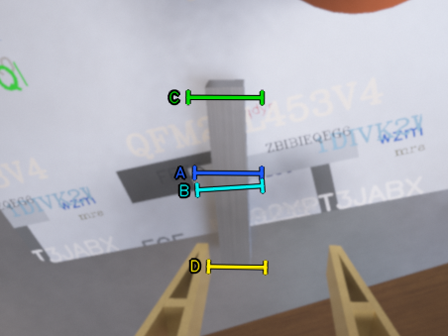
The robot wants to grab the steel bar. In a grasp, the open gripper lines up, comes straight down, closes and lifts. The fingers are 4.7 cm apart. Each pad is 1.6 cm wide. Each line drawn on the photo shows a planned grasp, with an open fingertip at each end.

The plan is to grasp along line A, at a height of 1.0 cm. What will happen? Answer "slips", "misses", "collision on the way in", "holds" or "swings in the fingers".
holds
